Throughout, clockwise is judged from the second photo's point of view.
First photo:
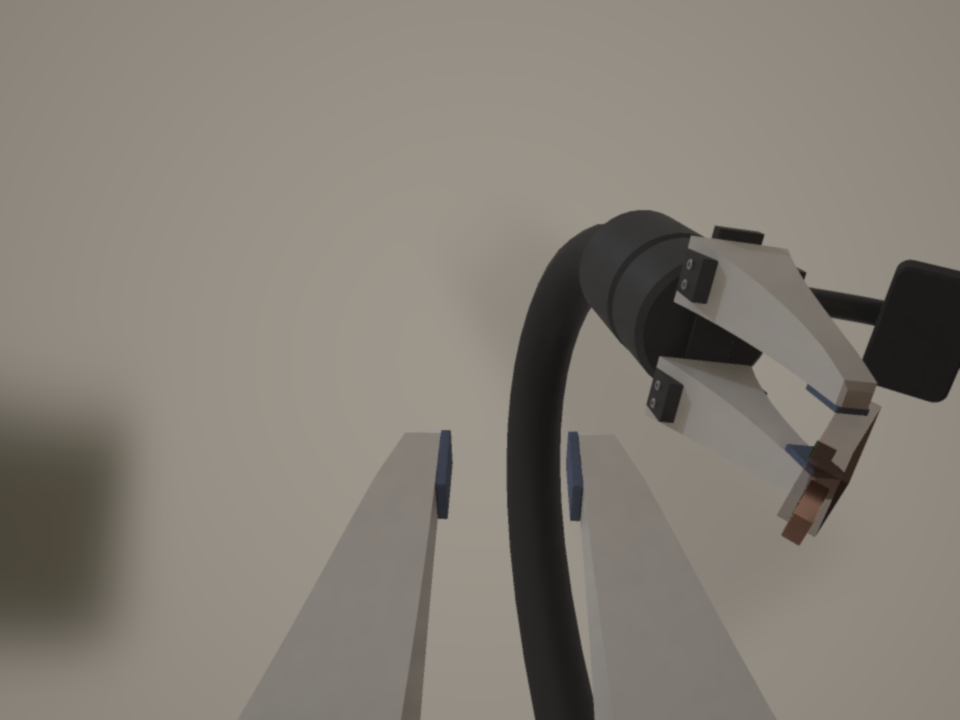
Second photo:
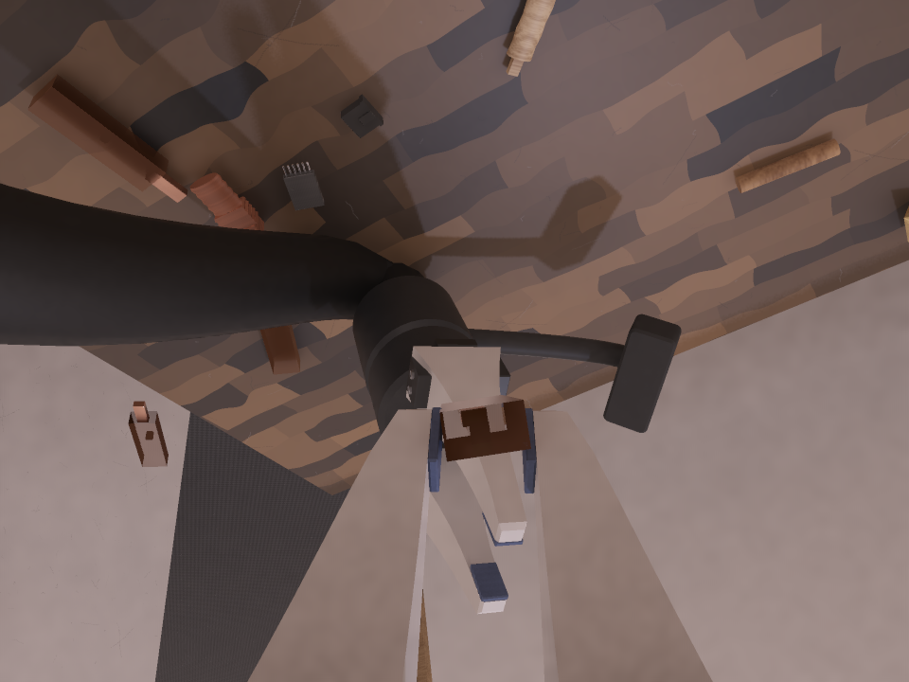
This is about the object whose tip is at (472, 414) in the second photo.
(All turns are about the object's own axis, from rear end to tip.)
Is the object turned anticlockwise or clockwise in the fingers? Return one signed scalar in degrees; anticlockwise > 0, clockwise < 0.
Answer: 9
